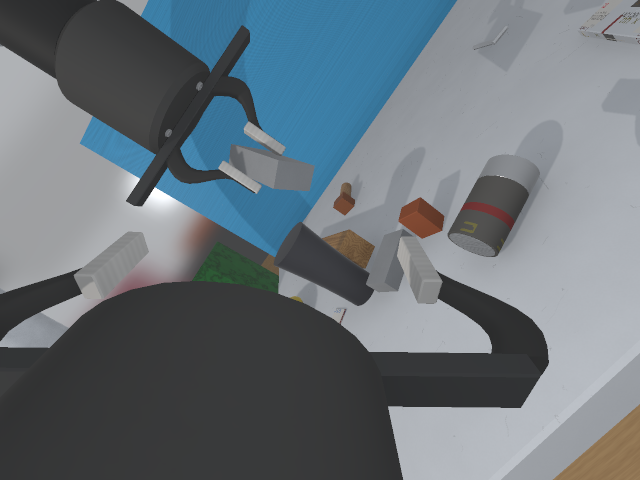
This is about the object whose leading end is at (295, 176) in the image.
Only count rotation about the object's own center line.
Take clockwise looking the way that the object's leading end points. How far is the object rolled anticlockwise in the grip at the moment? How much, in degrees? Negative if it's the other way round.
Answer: -28
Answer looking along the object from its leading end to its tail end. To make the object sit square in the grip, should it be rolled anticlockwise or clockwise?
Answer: clockwise
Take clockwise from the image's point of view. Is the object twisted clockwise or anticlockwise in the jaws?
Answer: anticlockwise
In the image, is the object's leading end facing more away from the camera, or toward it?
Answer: toward
